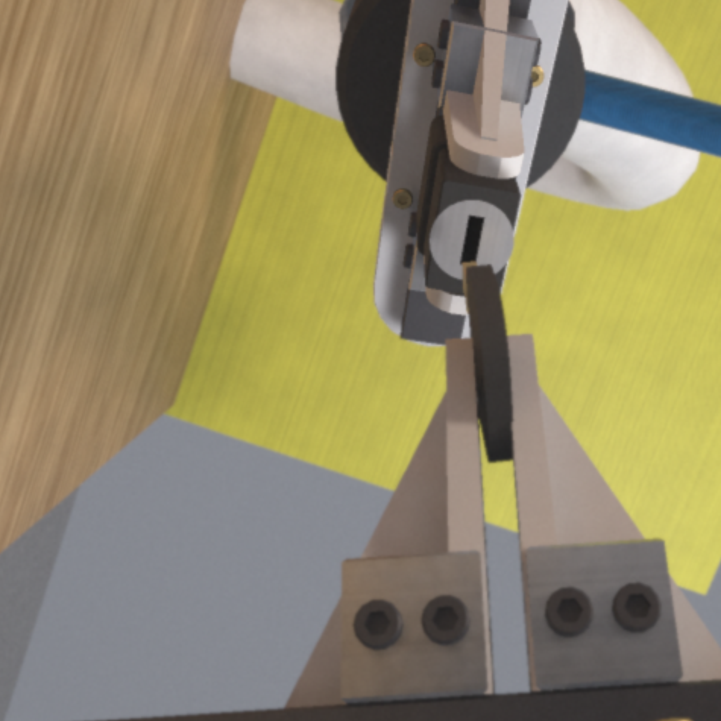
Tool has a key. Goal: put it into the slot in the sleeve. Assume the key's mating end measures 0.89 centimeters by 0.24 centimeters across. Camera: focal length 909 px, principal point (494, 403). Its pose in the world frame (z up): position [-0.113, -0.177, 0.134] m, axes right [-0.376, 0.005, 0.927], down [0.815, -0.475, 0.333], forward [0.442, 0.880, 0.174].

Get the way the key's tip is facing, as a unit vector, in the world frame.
[0.02, 0.99, -0.12]
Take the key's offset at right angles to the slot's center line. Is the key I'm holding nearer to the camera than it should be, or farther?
It's farther than it should be.
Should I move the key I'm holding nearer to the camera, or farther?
I should move it nearer.
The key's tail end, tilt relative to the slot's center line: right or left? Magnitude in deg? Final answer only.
Right, 2°
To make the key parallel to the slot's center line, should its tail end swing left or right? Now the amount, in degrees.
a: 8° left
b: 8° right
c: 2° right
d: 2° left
d
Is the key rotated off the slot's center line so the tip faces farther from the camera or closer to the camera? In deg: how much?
0°
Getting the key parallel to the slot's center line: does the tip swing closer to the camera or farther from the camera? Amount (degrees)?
0°
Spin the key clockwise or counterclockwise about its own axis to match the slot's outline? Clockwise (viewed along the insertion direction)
Clockwise
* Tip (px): (469, 280)
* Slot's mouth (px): (472, 241)
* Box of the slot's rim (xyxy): [459, 214, 484, 267]
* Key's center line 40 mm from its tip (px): (496, 392)
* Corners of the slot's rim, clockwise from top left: (468, 214), (484, 217), (475, 267), (459, 264)
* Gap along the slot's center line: 6.9 mm
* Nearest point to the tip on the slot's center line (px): (474, 255)
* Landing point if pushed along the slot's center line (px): (467, 265)
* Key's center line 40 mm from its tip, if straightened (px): (483, 394)
